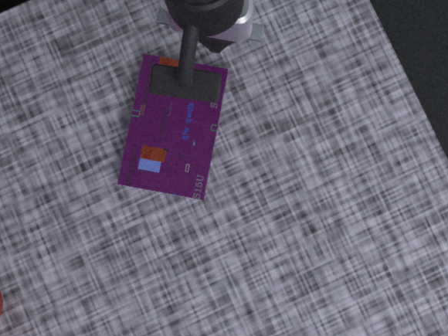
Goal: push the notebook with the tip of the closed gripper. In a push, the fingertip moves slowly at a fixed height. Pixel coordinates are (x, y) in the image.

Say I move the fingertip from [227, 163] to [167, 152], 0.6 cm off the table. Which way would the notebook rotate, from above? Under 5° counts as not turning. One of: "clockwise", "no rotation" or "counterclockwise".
clockwise
